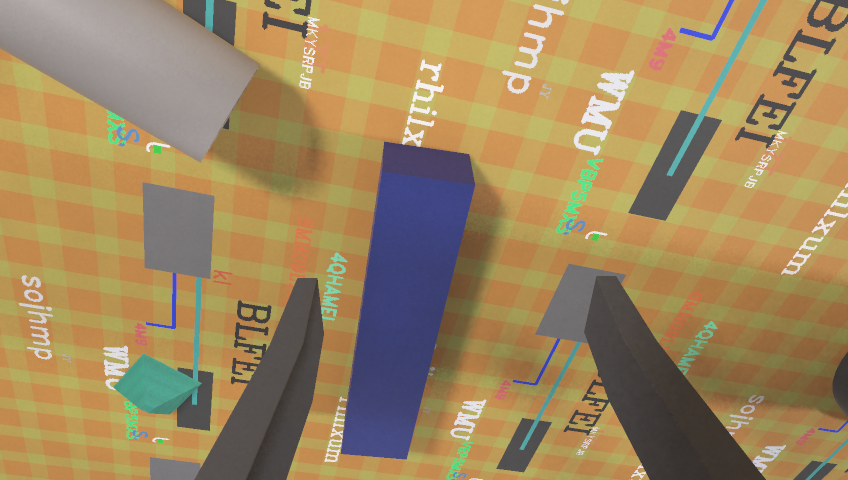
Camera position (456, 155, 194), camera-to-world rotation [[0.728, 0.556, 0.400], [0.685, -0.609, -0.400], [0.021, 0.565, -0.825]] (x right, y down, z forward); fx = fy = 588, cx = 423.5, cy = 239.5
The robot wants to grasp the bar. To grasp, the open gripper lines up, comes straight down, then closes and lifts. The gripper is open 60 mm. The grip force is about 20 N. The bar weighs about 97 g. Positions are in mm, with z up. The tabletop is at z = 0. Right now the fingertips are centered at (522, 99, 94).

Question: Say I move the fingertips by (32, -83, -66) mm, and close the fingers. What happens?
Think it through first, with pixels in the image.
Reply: Open fingertips: (277, 356) and (430, 354)
Their height above the table: 28 mm
Way in: clear.
Between the pads: nothing. They close 5 mm short of it.
Answer: The fingers miss it, and close on air.
